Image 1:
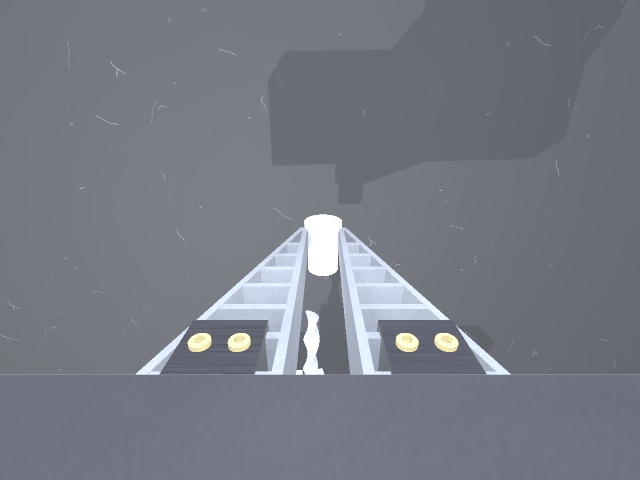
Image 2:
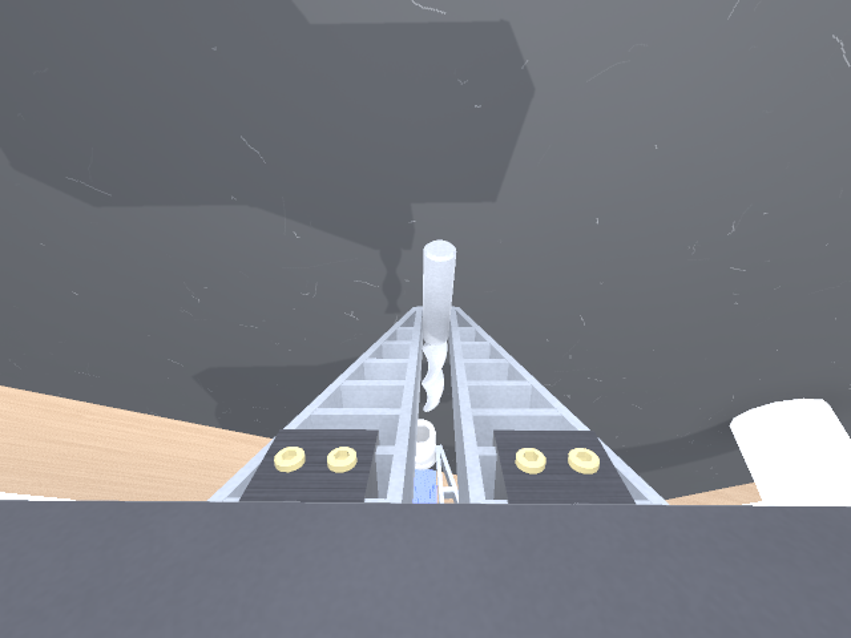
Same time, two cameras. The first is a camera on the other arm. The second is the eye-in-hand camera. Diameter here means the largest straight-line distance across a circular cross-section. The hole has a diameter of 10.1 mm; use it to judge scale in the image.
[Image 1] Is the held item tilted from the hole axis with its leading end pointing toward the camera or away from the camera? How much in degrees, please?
0°
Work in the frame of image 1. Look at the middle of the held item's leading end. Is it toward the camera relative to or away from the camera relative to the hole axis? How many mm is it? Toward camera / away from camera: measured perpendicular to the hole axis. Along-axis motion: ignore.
1 mm toward
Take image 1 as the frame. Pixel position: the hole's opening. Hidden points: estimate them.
(322, 268)
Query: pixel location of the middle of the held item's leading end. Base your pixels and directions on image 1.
(312, 314)
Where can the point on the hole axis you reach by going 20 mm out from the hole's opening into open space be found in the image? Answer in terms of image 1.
(322, 300)
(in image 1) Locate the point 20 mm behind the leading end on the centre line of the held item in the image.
(311, 341)
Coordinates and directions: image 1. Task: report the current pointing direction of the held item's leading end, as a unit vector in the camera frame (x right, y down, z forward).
[0.04, -0.90, -0.44]
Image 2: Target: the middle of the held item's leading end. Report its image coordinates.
(431, 404)
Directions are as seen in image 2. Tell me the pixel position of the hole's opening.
(420, 432)
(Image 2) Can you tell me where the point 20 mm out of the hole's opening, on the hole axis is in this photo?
(419, 413)
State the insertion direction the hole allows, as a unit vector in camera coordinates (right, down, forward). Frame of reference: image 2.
[0.01, 0.66, 0.75]
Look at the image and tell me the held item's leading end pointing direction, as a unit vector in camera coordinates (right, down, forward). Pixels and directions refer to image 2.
[-0.02, 0.66, 0.75]
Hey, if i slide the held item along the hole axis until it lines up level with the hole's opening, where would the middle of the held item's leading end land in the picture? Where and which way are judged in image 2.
(432, 433)
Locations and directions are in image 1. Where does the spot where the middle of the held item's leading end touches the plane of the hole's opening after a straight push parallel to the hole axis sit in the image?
(311, 269)
